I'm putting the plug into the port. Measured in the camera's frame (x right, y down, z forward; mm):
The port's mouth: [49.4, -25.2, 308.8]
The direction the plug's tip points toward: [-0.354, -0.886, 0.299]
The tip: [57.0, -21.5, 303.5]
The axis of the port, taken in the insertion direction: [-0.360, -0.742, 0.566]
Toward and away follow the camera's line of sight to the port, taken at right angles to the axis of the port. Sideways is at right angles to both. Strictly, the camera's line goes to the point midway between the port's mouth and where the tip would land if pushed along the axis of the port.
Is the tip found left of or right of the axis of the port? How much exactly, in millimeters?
5.2 mm right

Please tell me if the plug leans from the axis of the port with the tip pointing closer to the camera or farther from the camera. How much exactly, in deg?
16° closer

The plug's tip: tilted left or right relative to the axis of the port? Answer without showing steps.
Right
